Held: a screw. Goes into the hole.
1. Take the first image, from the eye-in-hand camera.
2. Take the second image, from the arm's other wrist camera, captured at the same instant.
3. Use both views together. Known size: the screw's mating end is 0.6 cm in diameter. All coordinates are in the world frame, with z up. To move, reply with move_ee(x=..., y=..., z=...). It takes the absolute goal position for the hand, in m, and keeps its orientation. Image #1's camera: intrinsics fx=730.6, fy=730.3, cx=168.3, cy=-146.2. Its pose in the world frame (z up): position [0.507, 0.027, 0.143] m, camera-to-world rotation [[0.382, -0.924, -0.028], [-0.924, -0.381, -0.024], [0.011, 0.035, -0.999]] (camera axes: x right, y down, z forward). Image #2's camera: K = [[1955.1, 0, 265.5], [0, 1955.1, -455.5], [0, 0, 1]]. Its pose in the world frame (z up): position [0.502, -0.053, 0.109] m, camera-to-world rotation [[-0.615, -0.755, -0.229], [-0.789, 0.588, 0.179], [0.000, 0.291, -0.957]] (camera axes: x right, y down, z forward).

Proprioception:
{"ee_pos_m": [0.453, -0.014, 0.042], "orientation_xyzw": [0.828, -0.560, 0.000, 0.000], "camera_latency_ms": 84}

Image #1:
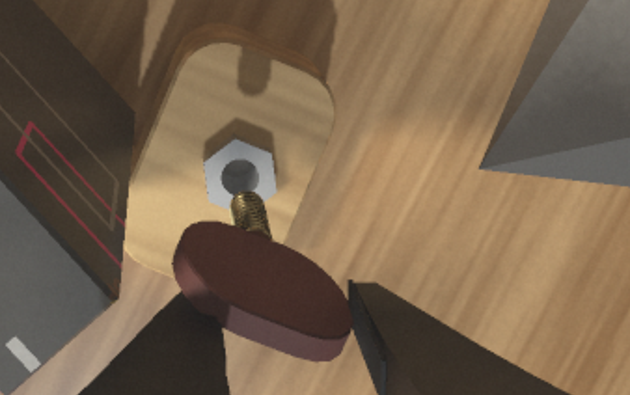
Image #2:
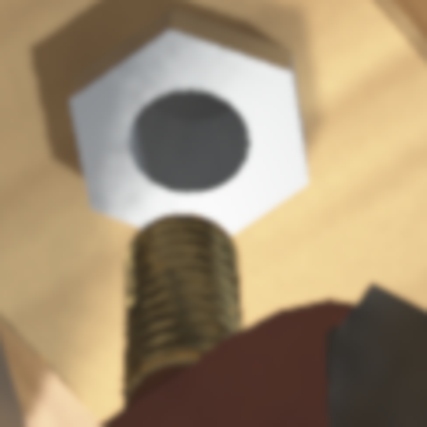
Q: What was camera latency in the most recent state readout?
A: 84 ms

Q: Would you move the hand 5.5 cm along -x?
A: move_ee(x=0.398, y=-0.014, z=0.042)
